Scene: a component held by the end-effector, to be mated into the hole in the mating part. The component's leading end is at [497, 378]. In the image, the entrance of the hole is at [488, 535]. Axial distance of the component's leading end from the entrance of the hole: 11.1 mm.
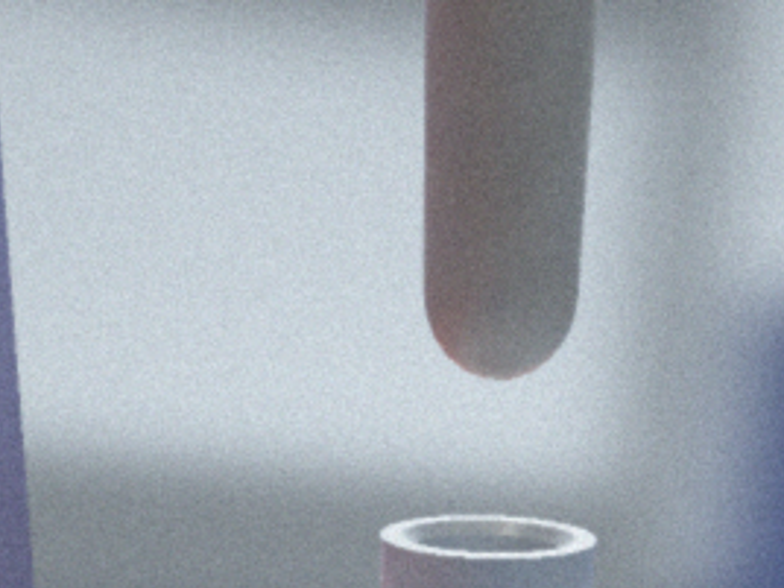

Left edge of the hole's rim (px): [413, 532]
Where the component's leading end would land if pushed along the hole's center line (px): [492, 530]
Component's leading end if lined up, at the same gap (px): [493, 380]
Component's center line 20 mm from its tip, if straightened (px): [510, 42]
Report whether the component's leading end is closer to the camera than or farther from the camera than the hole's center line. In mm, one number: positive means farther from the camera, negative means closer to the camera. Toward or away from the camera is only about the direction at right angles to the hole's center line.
1.8
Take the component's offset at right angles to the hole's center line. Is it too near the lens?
No
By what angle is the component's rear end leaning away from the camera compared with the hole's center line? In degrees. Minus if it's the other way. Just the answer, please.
0
